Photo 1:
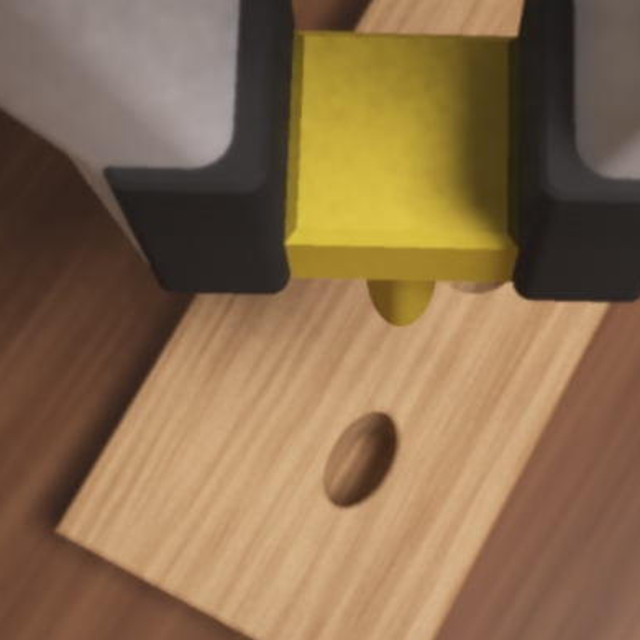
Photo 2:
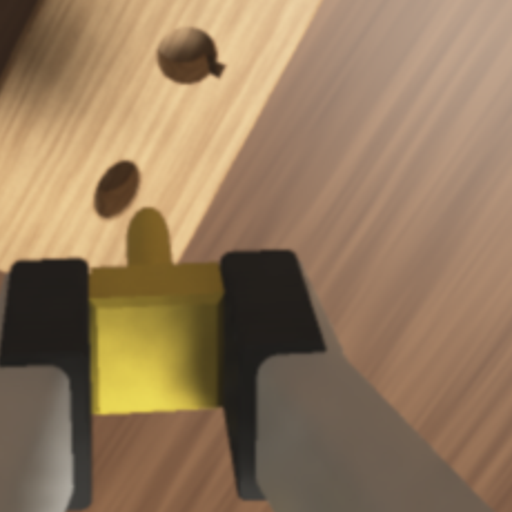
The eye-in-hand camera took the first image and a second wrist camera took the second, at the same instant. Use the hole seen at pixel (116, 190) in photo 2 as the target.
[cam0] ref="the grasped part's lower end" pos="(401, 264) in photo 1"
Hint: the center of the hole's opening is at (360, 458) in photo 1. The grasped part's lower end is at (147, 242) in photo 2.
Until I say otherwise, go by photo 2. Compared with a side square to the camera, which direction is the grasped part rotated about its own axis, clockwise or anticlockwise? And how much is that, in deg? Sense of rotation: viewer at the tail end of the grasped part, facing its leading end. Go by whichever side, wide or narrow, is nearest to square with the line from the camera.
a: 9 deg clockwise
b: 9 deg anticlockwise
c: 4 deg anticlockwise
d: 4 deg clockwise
d
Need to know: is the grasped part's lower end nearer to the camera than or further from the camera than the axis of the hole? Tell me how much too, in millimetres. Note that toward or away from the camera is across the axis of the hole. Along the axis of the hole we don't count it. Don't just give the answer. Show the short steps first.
Photo 2: leading end at (147, 242), hole at (116, 190)
Photo 1: leading end at (401, 264), hole at (360, 458)
Let g be the gap along the axis, d the offset away from photo 2's camera, and s the offset to the right in photo 2
s ≈ 5.6 mm
In photo 2 it looks 8.5 mm out along the axis: 0.45 g + 0.89 d - 0.02 s = 8.5
In photo 1 it looks 18.6 mm out along the axis: 0.21 g - 0.96 d - 0.2 s = 18.6
Solving: g = 41.7 mm, d = -11.4 mm
So: 11.4 mm nearer
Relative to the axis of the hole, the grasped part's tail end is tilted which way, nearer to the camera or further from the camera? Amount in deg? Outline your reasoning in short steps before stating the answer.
If it were straight, the grasped part would be seen about 29° from end-on
It's seen about 30° from end-on
Its tail end leans 30 - 29 = 1° further from the camera, so its leading end points nearer to the camera
So: 1 deg further
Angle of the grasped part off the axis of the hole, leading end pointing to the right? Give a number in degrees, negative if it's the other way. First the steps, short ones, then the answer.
Leading end at (147, 242)
30 mm back along its center line: (157, 352)
If it were straight, that would be at (153, 350)
The difference has a component of 4.1 px to the right
At about 7.16 px/mm, that's 4.1 / 7.16 = 0.6 mm
Its tail end leans asin(0.6 / 30) = 1° that way, so its leading end points to the left
So: -1
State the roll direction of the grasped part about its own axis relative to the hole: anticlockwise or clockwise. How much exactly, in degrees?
27 deg anticlockwise
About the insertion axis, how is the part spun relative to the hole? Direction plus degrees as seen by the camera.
CCW 27°
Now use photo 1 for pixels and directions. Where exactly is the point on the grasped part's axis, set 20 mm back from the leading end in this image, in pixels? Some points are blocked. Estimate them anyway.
(403, 188)
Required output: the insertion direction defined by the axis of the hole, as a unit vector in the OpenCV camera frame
[0.01, 0.23, 0.97]
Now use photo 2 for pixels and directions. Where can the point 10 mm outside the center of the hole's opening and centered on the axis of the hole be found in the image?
(116, 214)
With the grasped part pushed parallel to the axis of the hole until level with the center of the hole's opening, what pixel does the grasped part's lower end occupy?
(142, 138)
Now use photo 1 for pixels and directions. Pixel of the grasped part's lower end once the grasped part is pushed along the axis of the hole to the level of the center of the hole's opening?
(405, 374)
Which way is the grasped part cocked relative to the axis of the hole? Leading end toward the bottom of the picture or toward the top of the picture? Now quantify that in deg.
1 deg up
